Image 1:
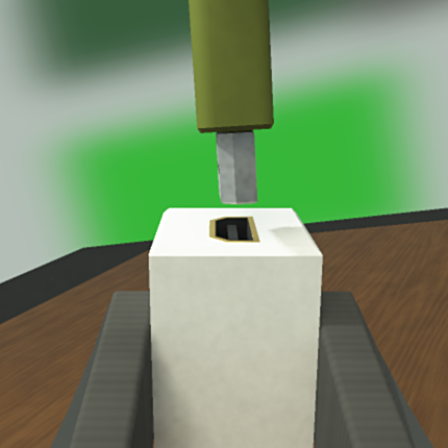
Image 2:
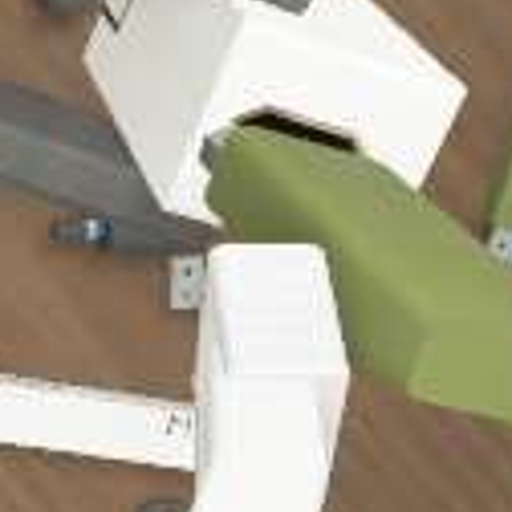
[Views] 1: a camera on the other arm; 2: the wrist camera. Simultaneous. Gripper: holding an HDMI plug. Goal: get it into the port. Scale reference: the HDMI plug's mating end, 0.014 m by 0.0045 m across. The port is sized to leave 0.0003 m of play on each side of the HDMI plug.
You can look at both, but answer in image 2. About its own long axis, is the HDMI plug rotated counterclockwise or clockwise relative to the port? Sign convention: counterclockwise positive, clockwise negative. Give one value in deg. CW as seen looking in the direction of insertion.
1

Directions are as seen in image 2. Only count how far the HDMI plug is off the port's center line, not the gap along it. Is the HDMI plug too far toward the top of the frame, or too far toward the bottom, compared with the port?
Too far toward the top

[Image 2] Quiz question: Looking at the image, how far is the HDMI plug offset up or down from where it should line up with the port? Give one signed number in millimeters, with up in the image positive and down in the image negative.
+1.7 mm

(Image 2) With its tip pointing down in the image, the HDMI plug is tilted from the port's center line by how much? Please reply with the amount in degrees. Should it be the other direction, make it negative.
2

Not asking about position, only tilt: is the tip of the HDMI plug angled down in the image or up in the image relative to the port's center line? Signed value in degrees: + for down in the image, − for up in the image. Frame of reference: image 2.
2

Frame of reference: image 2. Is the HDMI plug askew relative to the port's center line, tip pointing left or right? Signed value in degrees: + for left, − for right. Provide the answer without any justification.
5

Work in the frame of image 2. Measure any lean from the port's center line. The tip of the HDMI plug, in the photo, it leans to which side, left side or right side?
left

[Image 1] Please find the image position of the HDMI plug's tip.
(236, 198)

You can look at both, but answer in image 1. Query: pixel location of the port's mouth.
(232, 228)

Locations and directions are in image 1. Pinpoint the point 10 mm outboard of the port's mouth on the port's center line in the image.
(233, 160)

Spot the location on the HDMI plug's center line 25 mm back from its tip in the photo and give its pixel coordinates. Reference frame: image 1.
(226, 3)

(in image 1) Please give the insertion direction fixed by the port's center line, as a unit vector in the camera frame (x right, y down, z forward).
[0.00, 0.96, 0.27]

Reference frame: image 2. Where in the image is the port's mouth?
(299, 147)

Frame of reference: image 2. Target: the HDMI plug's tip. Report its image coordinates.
(263, 154)

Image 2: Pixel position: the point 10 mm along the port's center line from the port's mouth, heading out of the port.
(327, 183)

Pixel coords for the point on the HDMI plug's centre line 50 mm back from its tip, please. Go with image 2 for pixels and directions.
(496, 373)

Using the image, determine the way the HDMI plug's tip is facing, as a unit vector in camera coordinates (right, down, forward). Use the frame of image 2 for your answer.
[-0.21, -0.37, 0.91]

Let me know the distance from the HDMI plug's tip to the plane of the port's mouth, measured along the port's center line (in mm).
5.6 mm

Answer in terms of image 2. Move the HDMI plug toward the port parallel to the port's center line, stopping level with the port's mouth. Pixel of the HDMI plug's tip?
(249, 134)

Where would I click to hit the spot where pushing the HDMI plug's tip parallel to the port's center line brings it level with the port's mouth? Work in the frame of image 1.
(236, 238)

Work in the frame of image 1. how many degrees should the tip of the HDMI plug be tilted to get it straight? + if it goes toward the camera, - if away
-4°

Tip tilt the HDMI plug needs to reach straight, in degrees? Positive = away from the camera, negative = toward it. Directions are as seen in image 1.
+4°
